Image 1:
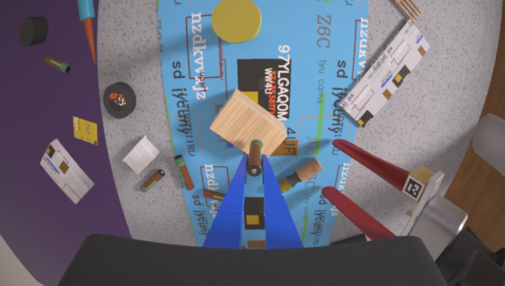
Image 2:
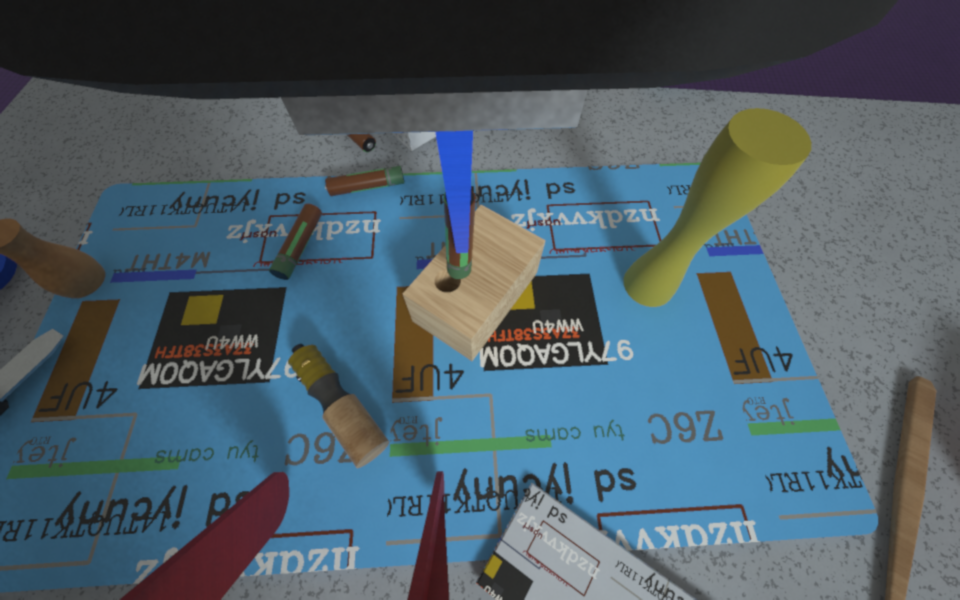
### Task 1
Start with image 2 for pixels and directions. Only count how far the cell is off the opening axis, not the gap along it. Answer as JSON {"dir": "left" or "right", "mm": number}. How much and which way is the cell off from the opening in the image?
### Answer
{"dir": "right", "mm": 5.5}
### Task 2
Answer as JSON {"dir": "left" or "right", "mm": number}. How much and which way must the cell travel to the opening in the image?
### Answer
{"dir": "left", "mm": 5.5}
